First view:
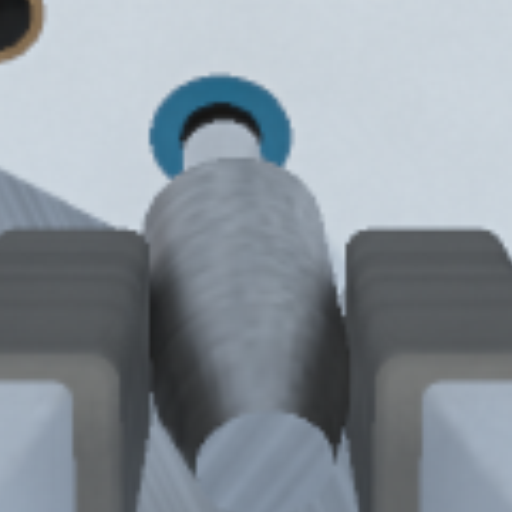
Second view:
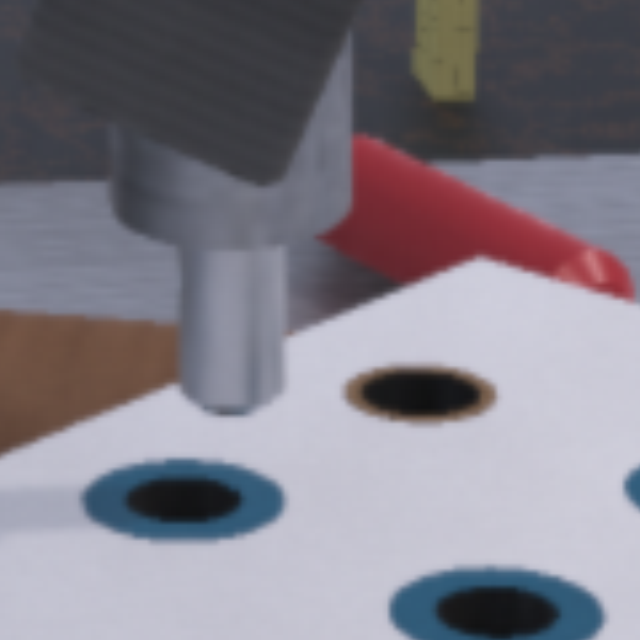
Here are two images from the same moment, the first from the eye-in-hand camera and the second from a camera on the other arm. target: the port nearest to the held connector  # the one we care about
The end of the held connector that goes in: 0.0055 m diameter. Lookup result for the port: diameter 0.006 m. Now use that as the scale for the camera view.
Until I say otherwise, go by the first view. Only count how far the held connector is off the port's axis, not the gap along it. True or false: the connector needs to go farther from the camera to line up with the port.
True

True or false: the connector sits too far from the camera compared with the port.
False

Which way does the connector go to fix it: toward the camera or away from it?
Away from the camera, 2 mm.

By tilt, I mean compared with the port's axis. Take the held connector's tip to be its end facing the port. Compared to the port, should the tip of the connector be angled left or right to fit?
Right.
